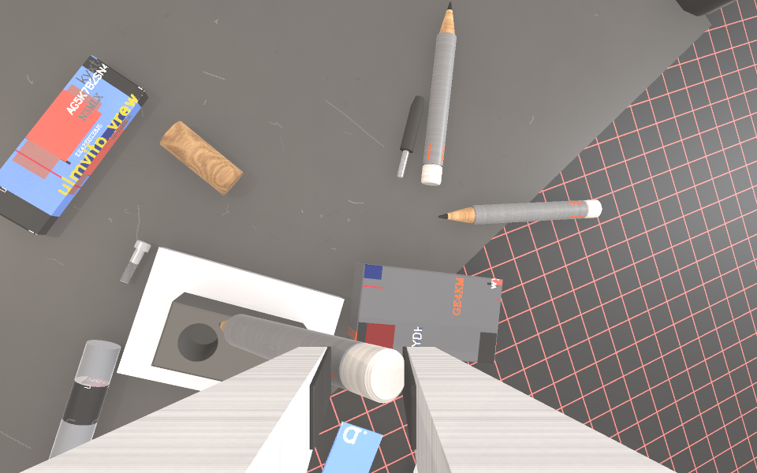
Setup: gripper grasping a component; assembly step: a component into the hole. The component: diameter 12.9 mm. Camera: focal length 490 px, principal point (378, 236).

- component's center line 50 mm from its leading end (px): (266, 338)
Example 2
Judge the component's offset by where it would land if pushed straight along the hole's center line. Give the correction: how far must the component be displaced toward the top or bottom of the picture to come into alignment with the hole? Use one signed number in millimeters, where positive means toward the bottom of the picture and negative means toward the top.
+10 mm
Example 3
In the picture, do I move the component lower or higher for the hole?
Move it lower in the picture.
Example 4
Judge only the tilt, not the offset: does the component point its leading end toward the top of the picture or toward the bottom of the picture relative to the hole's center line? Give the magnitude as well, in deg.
down, 1°
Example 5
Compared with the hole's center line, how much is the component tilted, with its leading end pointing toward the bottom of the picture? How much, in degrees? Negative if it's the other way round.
1
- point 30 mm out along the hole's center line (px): (191, 356)
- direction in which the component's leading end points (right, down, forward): [-0.59, 0.04, 0.80]
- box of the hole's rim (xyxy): [177, 323, 218, 361]
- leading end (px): (220, 324)
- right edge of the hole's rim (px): (218, 341)
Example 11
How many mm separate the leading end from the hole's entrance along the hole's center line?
Can't tell exactly from nearly end-on: about 4 to 29 mm. A side view would help.
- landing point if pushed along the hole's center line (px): (221, 320)
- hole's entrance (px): (198, 342)
